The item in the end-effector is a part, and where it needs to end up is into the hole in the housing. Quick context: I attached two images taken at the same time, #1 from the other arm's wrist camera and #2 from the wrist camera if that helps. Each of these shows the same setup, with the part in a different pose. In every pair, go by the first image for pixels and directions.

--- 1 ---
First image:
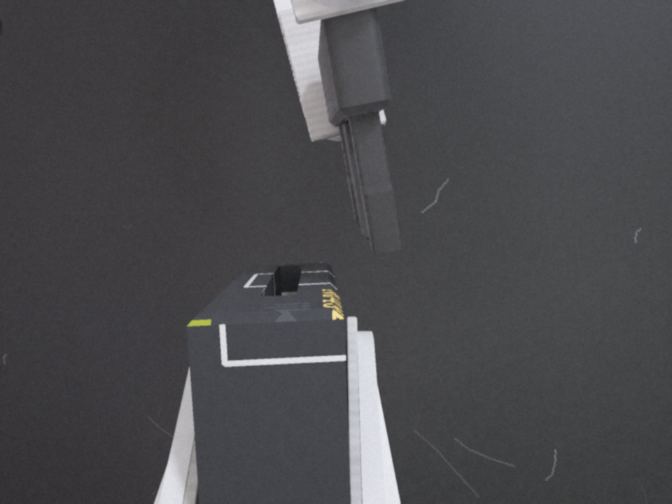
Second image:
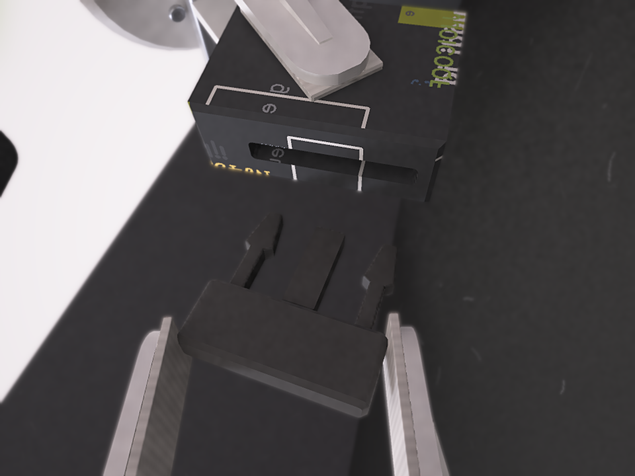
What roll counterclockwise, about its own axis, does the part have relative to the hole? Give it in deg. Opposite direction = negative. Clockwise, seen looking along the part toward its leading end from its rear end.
0.0
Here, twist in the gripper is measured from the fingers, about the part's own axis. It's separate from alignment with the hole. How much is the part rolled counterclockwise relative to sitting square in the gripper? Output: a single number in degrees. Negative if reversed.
-1.2
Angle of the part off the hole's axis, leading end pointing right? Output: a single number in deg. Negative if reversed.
8.4
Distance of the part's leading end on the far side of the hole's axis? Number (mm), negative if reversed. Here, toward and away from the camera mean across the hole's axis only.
1.7
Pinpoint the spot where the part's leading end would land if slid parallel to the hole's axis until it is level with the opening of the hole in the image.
(376, 272)

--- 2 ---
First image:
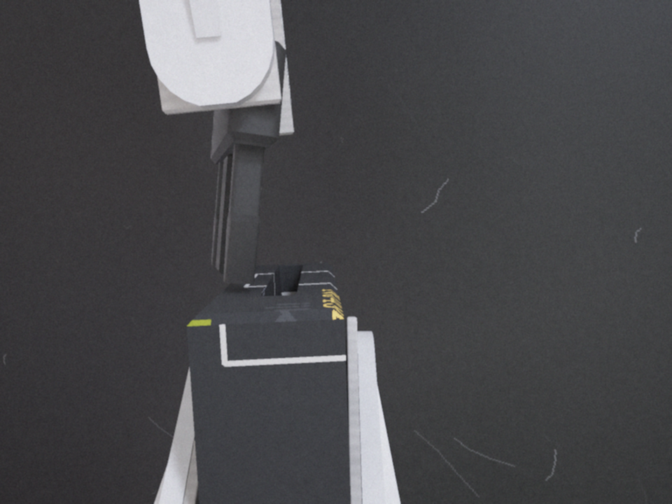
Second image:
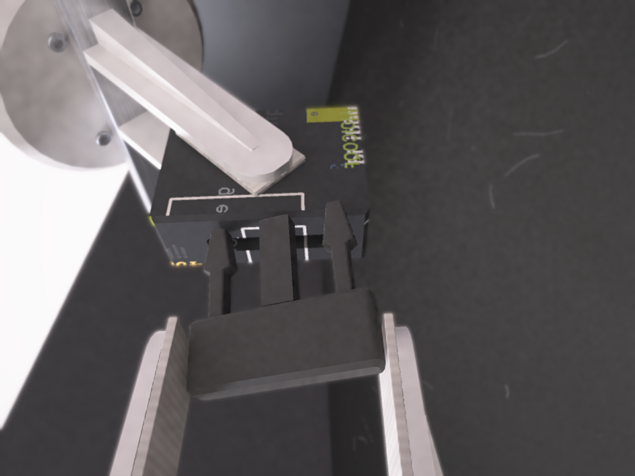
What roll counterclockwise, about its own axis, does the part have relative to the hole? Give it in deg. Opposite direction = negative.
15.9
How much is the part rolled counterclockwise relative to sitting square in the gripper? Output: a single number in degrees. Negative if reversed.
15.4
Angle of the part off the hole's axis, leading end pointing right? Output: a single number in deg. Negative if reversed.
-7.6
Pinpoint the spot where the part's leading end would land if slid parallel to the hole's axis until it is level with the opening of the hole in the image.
(229, 280)

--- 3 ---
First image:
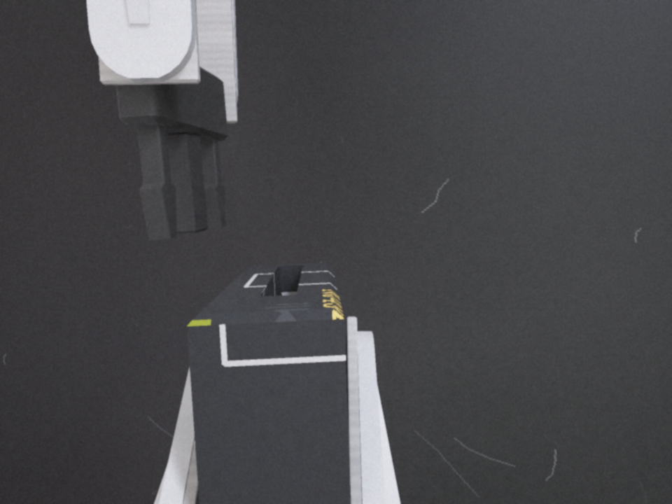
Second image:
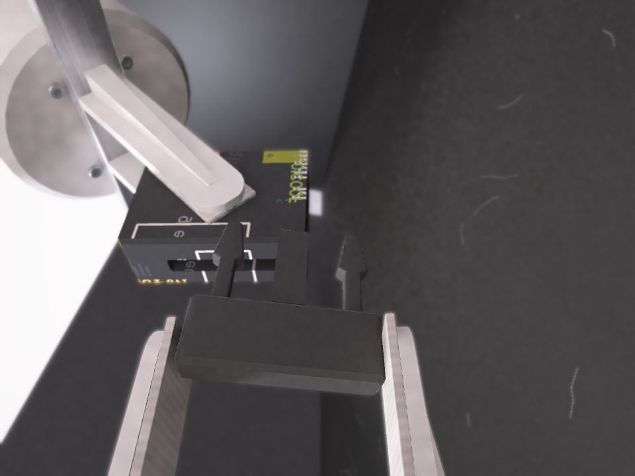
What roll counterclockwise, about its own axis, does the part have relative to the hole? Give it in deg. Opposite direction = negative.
-9.5
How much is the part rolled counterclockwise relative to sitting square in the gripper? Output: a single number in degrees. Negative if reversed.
-9.6
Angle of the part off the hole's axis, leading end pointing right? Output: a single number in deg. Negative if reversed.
1.4
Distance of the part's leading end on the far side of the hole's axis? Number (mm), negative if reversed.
21.7
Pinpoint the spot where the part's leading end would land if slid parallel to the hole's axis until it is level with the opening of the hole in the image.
(195, 268)

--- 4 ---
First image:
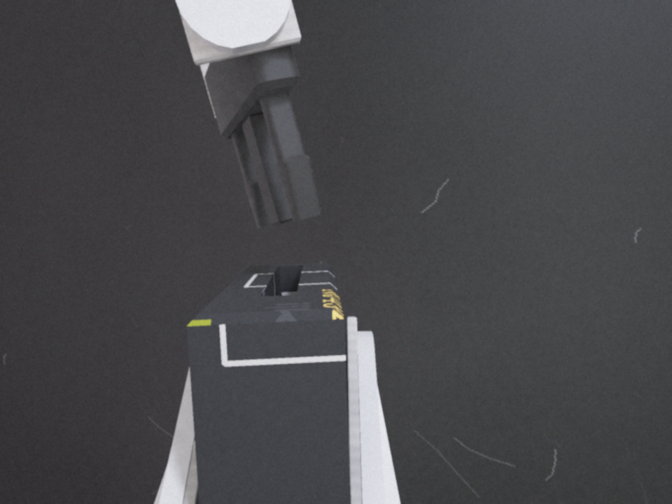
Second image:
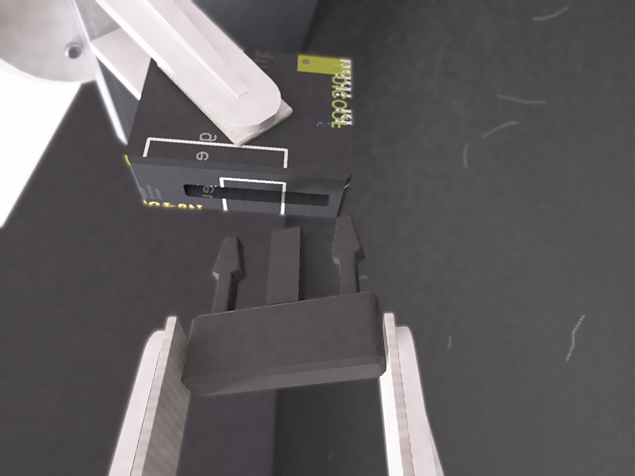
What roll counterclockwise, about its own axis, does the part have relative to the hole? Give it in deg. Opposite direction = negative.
20.3
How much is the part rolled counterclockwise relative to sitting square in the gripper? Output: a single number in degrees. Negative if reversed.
12.8
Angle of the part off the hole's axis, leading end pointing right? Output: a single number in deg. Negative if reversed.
12.9
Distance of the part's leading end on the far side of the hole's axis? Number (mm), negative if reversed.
7.6
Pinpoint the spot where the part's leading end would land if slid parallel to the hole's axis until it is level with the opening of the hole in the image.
(287, 271)

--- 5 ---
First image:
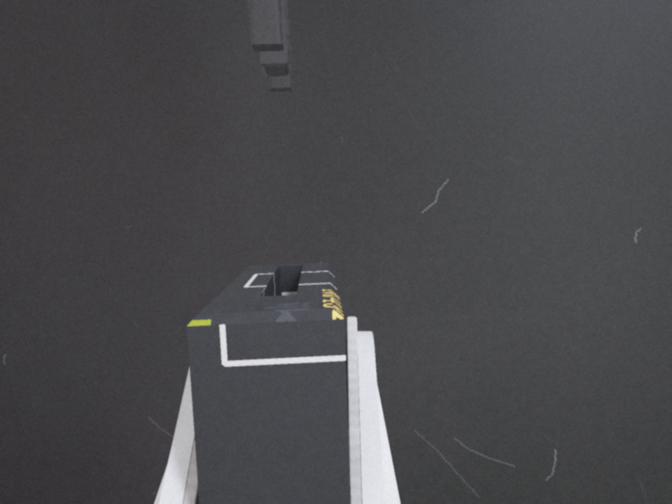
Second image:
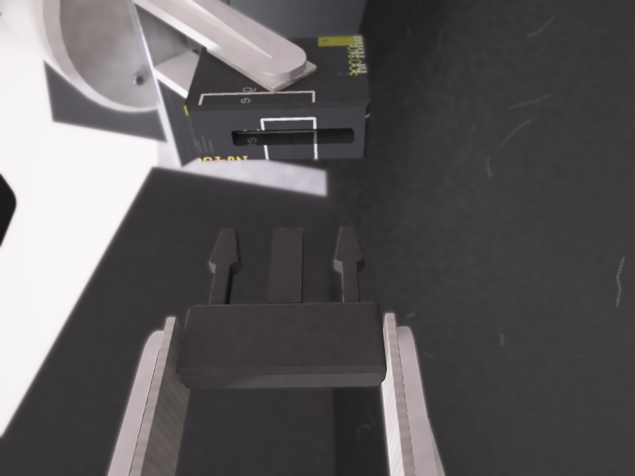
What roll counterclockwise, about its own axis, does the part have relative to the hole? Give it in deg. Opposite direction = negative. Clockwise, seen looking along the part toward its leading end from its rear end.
0.0
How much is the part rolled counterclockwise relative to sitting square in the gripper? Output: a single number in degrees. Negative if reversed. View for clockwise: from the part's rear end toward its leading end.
0.0
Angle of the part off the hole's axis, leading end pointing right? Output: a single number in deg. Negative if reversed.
0.0
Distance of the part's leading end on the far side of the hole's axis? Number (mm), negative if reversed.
0.0
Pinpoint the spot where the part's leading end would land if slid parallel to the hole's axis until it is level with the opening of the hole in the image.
(285, 277)

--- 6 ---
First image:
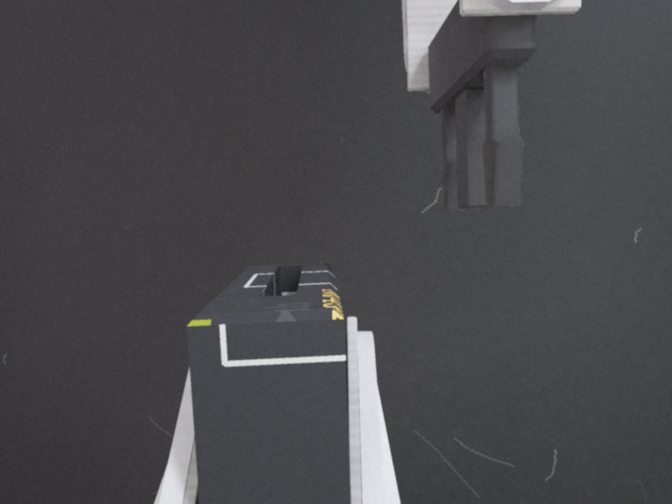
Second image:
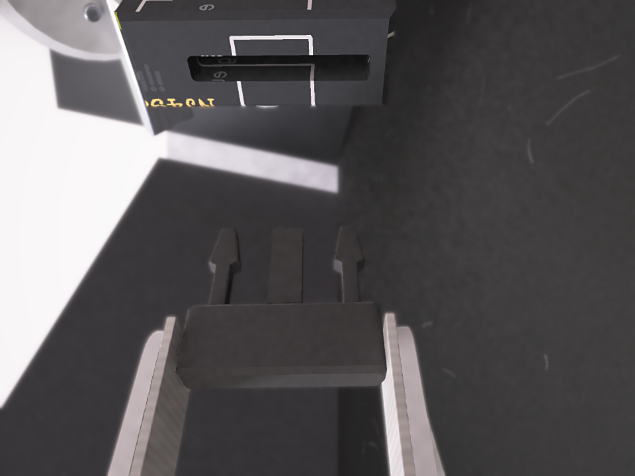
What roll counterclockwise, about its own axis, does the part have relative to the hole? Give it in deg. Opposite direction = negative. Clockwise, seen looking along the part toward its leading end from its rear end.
0.0
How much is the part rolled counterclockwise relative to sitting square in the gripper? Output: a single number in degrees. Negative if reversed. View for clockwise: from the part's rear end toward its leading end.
0.0
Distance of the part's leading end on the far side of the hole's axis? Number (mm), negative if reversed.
4.2
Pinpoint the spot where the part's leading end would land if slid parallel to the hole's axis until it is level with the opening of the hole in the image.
(475, 269)
